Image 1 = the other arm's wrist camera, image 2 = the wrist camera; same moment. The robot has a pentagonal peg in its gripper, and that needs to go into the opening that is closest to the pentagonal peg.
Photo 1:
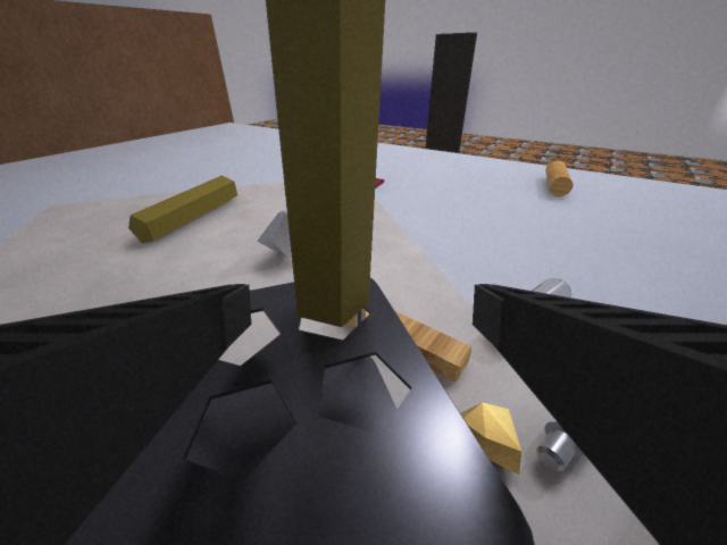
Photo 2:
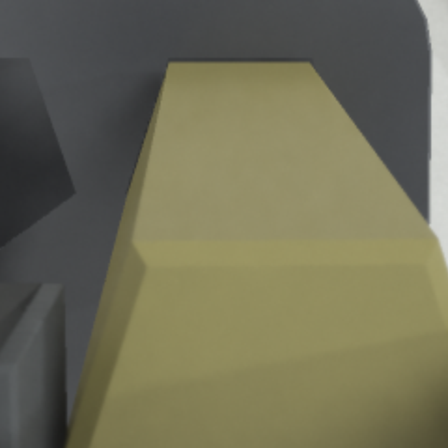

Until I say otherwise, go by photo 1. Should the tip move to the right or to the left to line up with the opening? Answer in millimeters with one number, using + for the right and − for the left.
+0.1

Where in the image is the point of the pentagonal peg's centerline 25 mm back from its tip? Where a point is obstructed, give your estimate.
(330, 249)

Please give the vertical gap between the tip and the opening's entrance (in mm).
3.8

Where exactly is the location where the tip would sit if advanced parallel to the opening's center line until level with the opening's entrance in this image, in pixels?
(332, 312)

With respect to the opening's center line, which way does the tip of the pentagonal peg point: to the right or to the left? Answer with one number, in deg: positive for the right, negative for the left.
-3

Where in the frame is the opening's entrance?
(332, 312)

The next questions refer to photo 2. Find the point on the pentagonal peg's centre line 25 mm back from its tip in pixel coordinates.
(244, 188)

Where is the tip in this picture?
(239, 157)

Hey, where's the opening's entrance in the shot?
(240, 156)

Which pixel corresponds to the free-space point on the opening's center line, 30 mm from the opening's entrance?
(234, 194)

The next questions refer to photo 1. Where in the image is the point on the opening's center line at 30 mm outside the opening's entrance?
(327, 247)

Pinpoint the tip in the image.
(331, 305)

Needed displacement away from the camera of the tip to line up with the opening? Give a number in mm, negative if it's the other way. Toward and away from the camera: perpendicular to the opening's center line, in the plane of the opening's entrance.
-0.4

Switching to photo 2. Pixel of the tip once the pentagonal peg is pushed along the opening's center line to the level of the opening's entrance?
(240, 153)
